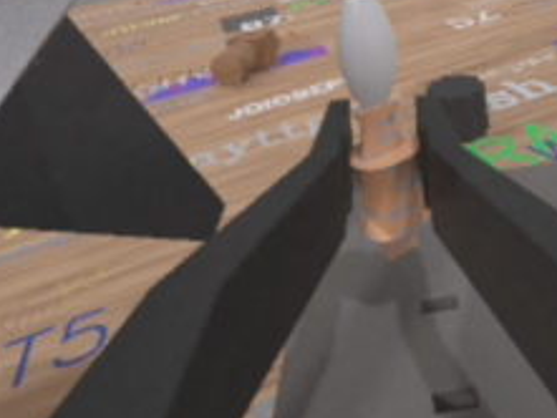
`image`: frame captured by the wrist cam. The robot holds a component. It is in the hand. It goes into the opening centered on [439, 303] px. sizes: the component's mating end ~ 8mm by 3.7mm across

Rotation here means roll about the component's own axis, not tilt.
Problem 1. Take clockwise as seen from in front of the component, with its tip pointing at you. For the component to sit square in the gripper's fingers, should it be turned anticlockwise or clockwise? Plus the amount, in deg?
anticlockwise, 30°

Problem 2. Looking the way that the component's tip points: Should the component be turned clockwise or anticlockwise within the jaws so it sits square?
clockwise

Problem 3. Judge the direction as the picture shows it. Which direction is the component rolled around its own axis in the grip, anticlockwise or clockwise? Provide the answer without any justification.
anticlockwise

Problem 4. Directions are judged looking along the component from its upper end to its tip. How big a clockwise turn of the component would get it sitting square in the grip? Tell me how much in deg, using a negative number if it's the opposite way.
30
